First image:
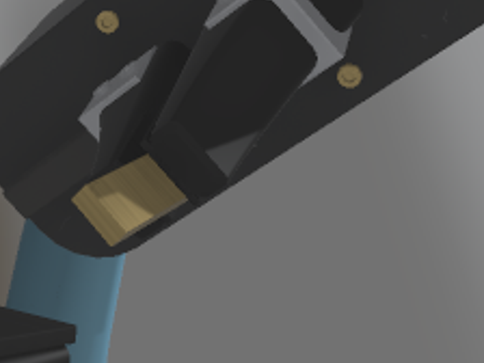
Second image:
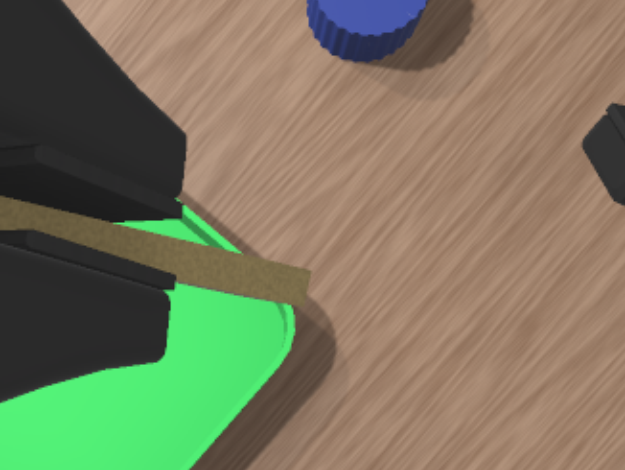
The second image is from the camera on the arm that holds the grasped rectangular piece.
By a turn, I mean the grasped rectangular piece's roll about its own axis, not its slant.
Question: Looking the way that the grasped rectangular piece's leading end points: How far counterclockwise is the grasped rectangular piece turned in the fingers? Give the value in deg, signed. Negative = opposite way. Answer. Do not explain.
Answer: -9

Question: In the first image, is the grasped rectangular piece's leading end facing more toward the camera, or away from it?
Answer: toward

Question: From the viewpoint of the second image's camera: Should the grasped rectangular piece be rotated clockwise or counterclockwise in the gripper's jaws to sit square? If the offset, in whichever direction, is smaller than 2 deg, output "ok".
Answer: counterclockwise

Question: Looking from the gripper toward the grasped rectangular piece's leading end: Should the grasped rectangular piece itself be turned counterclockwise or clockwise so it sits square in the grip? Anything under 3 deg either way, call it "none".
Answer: counterclockwise
